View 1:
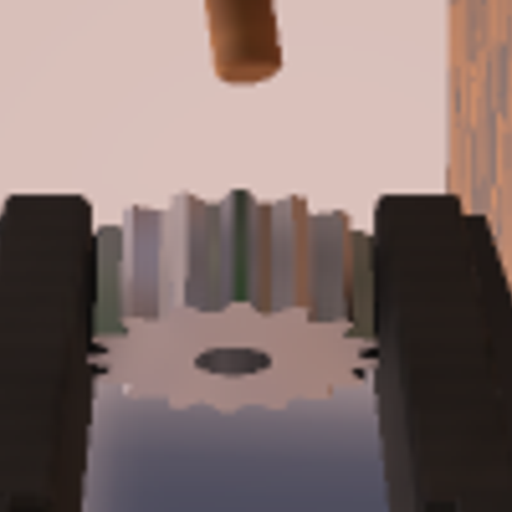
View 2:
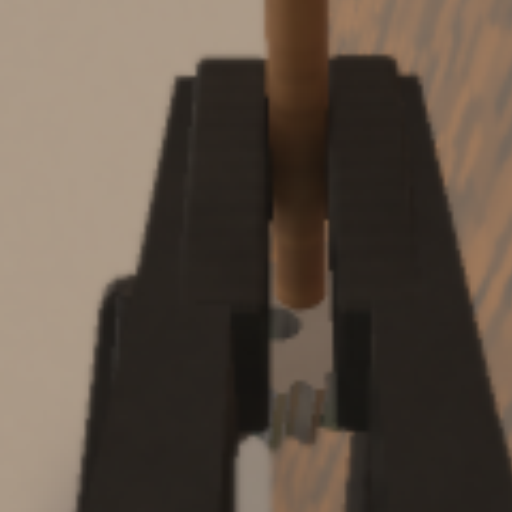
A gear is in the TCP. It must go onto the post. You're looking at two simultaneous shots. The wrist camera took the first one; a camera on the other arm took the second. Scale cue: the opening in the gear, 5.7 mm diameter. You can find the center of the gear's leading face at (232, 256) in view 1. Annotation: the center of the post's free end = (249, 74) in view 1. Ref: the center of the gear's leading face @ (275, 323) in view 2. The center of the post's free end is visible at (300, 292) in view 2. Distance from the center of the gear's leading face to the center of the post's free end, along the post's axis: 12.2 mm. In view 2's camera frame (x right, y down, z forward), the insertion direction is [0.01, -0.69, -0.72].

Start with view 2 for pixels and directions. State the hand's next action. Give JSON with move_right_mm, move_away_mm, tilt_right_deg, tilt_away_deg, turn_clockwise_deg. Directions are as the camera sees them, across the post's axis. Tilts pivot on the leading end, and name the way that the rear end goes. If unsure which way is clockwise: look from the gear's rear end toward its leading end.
{"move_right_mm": 2.8, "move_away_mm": -5.7, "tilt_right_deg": 8, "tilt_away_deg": 11, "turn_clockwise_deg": 0}
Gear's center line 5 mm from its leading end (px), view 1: (233, 317)
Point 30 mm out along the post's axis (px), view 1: (307, 476)
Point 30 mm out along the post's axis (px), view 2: (303, 453)
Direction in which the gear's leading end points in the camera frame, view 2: [0.13, -0.81, -0.57]
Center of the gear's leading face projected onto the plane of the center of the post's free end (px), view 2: (272, 251)
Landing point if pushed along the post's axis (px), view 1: (211, 104)
